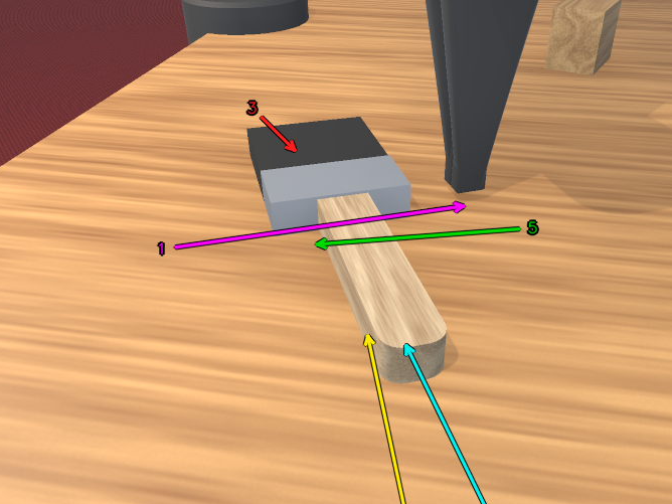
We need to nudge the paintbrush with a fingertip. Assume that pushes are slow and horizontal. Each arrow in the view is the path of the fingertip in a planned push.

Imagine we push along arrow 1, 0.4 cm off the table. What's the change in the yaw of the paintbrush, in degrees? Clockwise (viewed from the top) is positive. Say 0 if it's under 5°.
-50

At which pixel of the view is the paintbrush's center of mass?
(337, 199)
